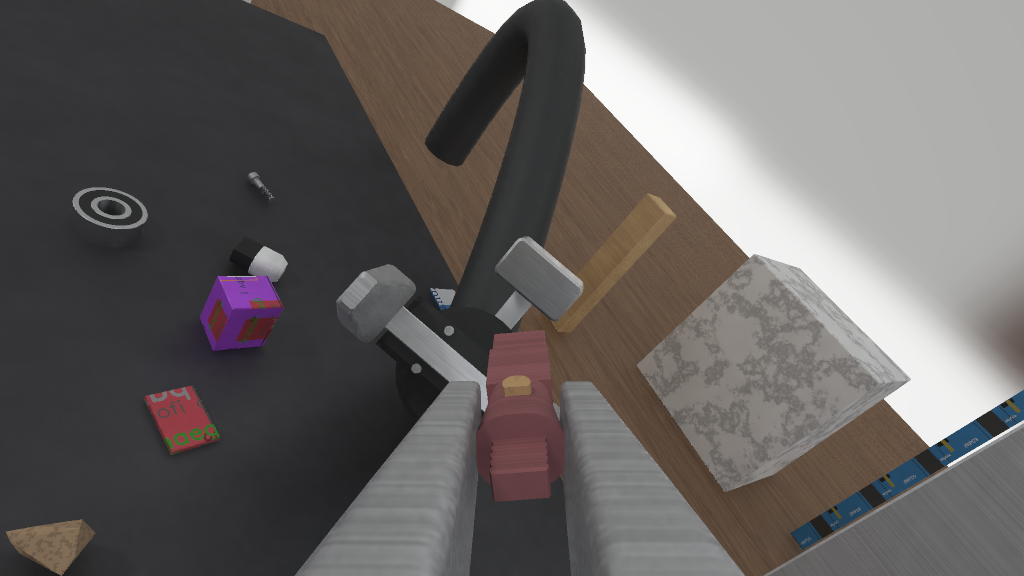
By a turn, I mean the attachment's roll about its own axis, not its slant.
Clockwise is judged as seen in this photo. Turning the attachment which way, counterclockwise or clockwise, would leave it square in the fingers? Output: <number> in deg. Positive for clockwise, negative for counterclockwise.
5

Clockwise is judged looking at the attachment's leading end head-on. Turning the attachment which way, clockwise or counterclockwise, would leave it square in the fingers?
counterclockwise

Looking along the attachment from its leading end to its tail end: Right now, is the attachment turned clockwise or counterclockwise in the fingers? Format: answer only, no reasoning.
clockwise

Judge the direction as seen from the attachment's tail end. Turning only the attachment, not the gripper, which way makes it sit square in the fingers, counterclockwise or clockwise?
clockwise
